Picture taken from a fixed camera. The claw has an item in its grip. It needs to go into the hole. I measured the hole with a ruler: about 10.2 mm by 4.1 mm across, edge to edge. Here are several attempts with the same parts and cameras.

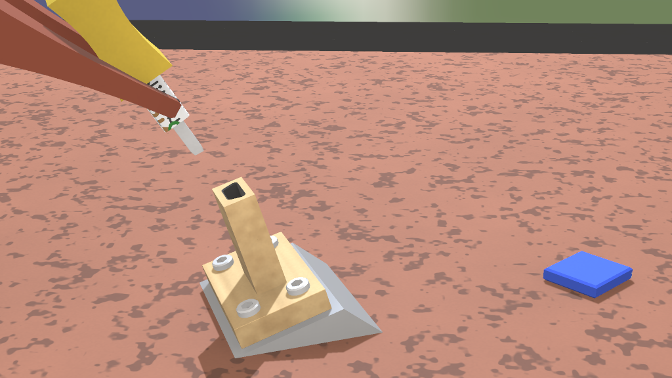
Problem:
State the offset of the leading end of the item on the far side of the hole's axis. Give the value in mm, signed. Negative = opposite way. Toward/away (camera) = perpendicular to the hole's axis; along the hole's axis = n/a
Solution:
0.0

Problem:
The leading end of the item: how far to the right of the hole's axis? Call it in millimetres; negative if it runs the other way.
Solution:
-4.6

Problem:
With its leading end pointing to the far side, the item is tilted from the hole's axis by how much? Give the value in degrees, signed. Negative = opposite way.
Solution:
2

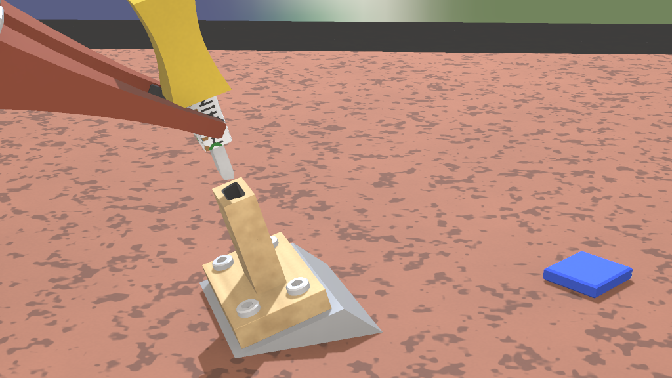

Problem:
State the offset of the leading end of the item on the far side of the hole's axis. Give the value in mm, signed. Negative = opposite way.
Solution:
0.0

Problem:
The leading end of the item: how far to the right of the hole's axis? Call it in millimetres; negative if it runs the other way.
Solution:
0.0

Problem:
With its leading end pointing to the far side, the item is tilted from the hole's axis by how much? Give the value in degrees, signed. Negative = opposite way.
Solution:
0

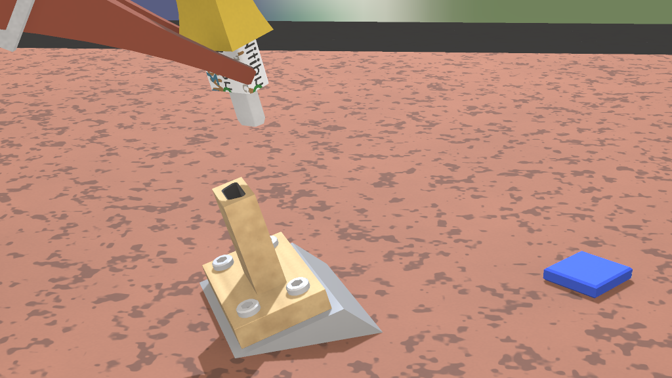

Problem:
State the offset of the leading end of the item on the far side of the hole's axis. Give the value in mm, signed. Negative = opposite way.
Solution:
9.8

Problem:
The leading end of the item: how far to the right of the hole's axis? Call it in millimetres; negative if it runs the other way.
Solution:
10.4

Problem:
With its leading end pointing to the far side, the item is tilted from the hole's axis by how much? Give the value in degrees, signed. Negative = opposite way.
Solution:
2

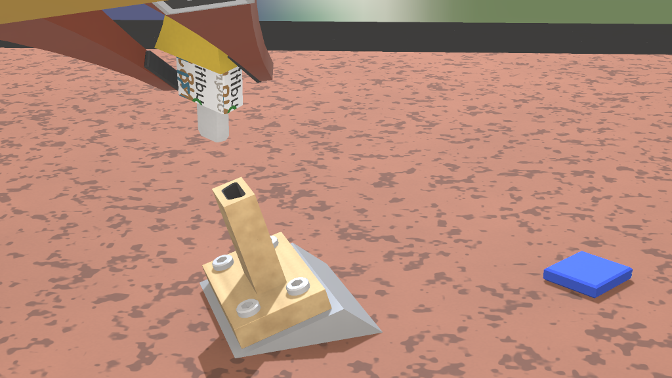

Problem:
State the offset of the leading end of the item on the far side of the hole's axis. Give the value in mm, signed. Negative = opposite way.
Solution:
0.5

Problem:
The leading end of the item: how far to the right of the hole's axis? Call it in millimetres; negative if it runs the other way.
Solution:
-0.1

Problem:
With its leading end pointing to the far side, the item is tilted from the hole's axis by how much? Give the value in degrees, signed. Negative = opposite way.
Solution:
13

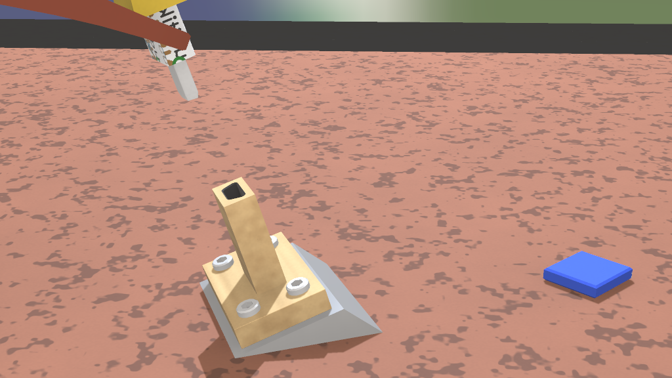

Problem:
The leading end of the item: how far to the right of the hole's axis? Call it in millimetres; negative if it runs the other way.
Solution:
-1.8

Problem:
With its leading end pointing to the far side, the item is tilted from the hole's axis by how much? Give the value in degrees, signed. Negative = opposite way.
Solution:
-1

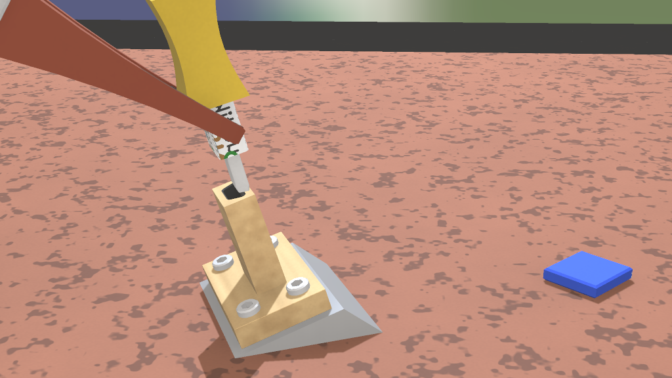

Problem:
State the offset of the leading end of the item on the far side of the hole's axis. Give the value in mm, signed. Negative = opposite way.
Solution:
-11.3

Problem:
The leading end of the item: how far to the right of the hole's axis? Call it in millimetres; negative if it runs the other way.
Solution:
2.3

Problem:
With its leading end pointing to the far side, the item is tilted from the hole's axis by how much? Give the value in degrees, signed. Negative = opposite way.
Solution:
-4

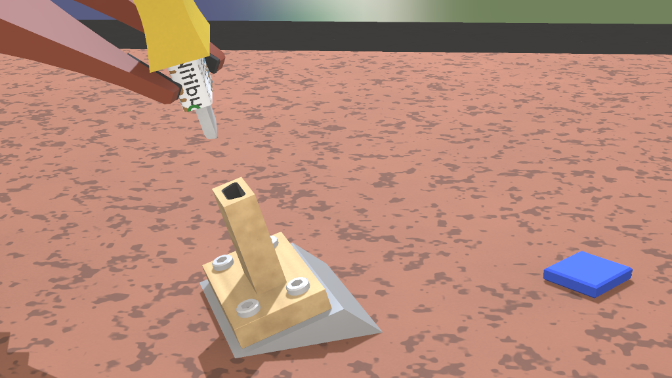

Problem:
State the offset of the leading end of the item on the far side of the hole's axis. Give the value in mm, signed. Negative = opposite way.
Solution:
1.9

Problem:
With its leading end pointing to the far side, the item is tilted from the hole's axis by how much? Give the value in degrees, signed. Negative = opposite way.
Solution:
6

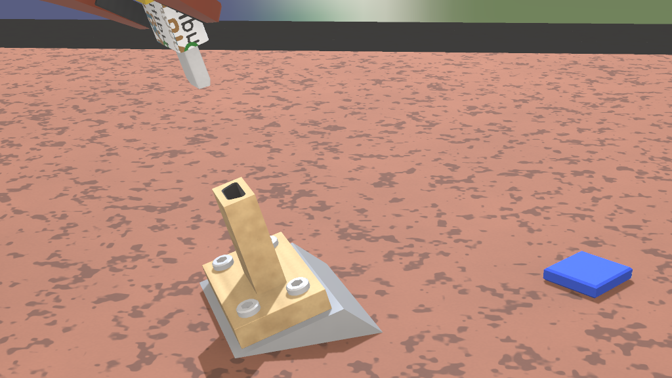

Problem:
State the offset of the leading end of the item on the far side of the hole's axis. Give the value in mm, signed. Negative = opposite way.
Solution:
-17.0

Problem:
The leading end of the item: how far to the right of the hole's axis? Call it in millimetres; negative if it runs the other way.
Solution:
1.5

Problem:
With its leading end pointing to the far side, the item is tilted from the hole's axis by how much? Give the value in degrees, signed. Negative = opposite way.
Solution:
4
